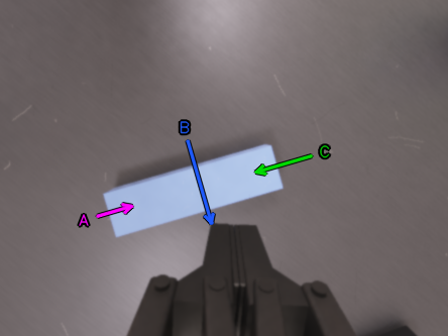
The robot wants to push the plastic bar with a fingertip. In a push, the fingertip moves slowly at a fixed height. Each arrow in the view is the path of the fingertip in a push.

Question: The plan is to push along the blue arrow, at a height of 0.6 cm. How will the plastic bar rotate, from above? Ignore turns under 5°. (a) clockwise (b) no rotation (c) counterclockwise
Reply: a
